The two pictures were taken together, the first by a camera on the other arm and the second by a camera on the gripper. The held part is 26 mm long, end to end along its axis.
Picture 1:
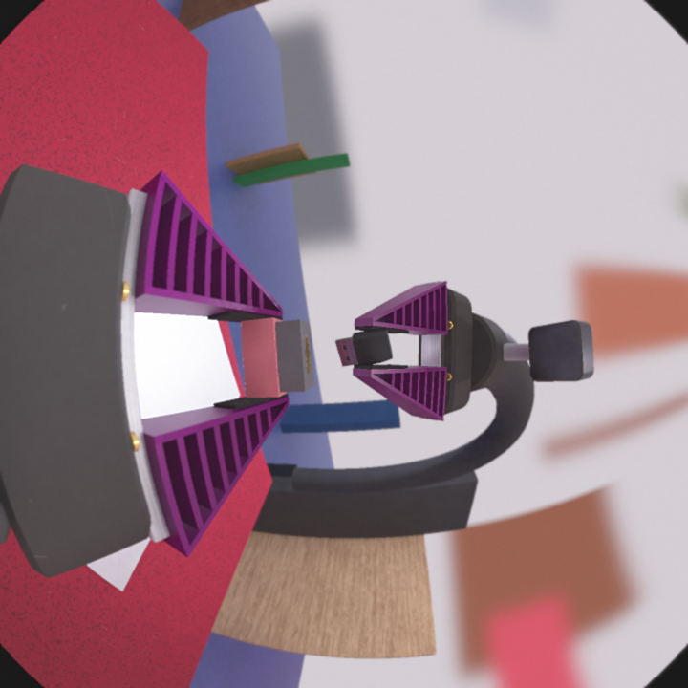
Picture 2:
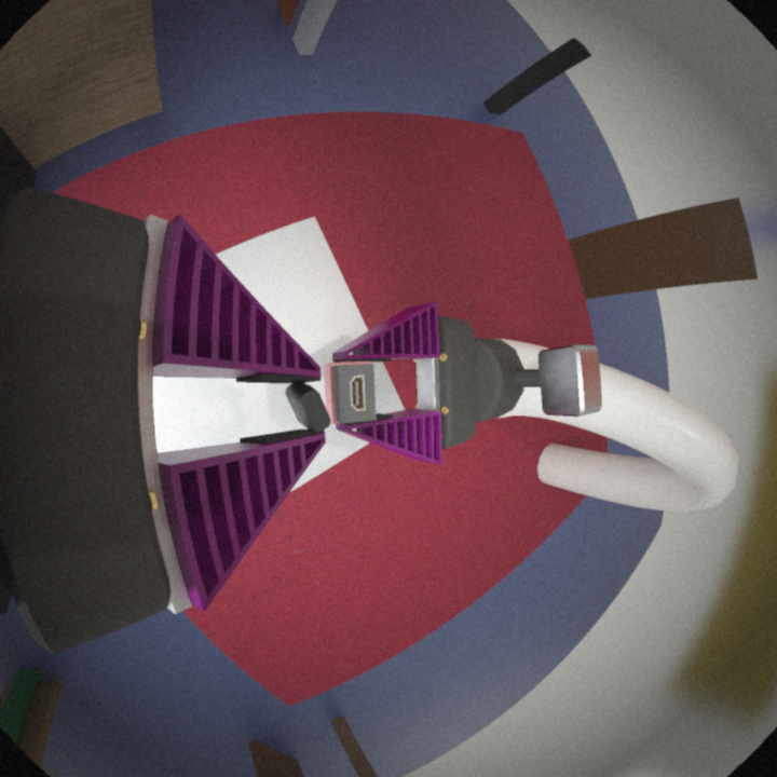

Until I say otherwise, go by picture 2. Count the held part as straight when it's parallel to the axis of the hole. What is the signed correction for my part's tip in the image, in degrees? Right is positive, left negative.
10°
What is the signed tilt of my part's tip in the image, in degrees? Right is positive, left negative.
-10°
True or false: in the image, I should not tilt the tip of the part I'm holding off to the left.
True
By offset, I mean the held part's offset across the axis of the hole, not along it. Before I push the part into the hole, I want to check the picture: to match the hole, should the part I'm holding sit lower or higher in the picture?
higher
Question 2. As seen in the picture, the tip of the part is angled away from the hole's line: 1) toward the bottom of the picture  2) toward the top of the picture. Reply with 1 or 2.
2
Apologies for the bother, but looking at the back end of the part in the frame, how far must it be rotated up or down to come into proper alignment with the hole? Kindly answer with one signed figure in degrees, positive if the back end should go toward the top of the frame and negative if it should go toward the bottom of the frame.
+5°
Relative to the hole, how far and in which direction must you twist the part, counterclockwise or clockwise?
Twist it 22° clockwise.
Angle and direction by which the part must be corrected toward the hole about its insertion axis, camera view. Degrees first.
22° clockwise
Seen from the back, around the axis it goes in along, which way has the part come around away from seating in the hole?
Counterclockwise
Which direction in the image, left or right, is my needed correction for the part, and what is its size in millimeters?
Right, 31.3 mm
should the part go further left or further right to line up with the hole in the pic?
further right
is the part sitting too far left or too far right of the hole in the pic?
too far left
